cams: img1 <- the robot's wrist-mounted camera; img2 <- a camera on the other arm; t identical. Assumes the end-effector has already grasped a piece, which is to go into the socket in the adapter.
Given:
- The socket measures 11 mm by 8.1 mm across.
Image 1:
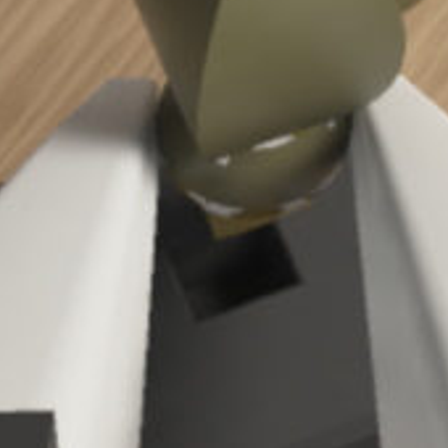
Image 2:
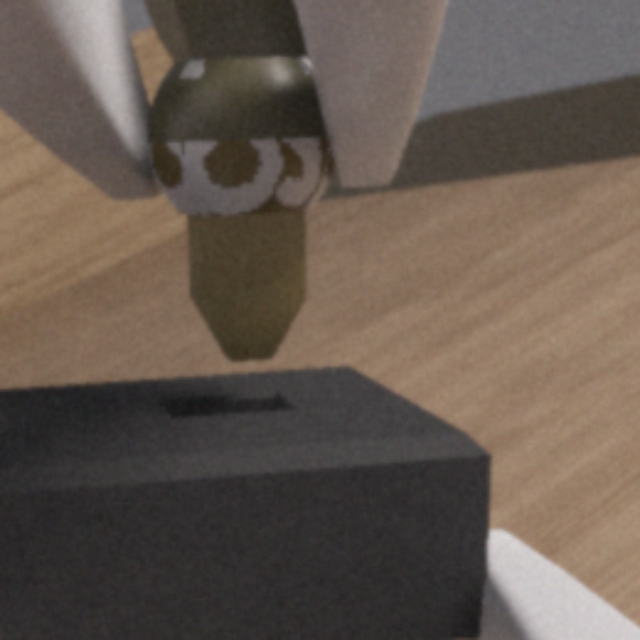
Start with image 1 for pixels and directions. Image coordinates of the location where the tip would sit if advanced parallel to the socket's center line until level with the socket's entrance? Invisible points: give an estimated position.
(248, 229)
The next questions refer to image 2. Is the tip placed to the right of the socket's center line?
Yes
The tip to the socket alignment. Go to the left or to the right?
Left
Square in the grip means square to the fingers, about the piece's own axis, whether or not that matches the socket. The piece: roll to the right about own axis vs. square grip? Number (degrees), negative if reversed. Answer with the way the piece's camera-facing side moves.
21
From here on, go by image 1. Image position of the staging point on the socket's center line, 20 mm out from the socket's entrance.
(234, 180)
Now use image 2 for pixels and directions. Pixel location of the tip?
(248, 358)
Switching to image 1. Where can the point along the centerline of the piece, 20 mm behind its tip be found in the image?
(254, 122)
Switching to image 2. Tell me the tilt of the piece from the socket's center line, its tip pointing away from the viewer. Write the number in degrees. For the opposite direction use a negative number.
0
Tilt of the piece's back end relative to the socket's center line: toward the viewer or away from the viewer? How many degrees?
0 deg
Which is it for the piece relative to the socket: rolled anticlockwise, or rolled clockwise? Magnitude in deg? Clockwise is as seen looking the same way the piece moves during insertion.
0 deg
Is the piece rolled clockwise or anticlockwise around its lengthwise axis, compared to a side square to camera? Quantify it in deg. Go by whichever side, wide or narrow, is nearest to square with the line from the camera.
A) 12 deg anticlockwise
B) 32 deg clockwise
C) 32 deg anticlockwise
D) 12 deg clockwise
A
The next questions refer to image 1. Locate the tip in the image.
(249, 215)
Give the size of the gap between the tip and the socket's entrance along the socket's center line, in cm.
0.36
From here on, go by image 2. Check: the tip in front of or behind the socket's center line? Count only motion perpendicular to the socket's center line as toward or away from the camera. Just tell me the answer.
Behind
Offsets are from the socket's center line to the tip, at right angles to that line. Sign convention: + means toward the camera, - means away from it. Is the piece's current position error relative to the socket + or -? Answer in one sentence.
The error is -.
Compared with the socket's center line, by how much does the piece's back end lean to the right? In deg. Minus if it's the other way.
0
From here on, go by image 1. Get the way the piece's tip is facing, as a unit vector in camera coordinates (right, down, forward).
[-0.05, 0.47, 0.88]
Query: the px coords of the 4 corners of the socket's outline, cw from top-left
(166, 249), (268, 211), (299, 281), (195, 321)
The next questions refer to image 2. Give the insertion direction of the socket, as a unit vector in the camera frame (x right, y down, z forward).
[0.03, 0.95, 0.32]
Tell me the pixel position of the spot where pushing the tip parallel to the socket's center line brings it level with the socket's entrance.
(249, 396)
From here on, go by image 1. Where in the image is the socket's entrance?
(232, 265)
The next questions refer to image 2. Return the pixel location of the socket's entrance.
(225, 404)
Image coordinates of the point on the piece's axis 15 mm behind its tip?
(244, 194)
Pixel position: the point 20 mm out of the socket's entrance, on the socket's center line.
(218, 180)
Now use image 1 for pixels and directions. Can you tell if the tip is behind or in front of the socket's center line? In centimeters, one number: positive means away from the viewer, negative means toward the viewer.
0.39
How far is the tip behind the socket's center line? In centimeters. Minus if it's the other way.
0.39
